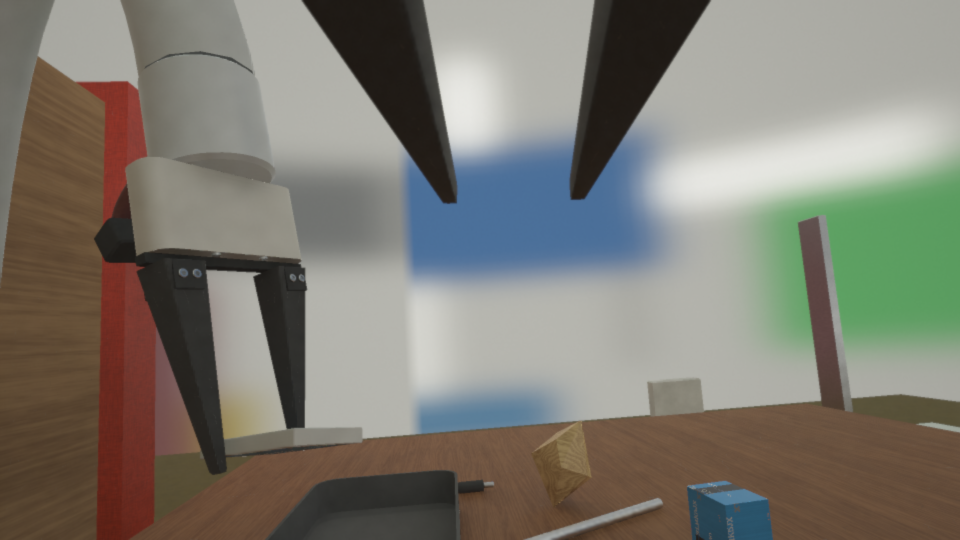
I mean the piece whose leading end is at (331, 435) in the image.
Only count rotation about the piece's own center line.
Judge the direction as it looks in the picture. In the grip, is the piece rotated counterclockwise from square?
No

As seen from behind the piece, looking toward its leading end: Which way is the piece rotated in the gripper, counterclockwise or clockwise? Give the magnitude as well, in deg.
12° counterclockwise

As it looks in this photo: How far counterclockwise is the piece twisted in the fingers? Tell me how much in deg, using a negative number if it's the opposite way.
-12
